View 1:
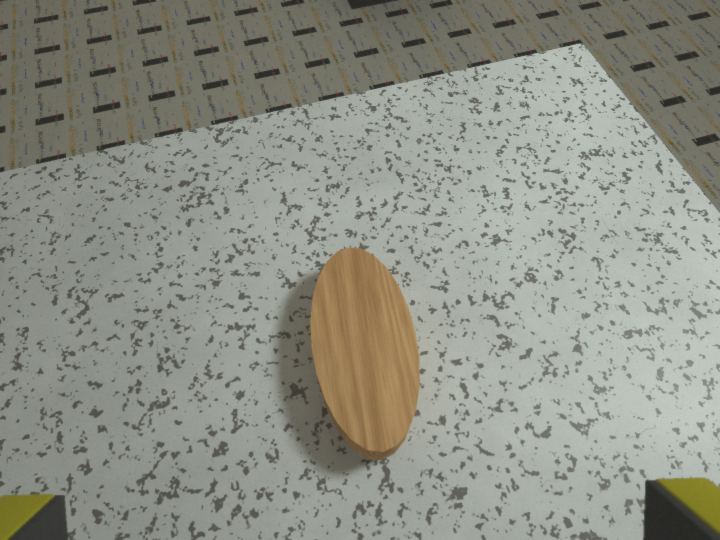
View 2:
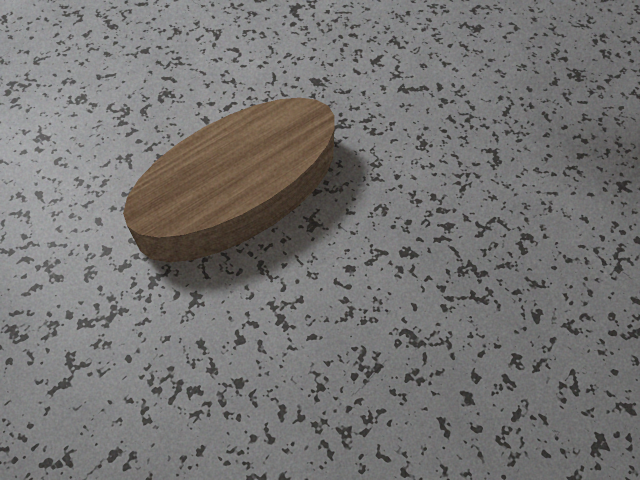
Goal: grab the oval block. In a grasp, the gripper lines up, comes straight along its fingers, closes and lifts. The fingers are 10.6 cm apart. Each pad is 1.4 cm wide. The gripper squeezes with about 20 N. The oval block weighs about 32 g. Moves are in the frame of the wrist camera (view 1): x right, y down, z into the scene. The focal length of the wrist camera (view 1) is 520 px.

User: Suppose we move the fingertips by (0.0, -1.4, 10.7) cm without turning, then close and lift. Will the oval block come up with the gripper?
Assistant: No.

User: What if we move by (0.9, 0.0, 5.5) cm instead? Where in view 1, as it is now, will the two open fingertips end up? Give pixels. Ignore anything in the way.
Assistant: (205, 435) and (570, 426)
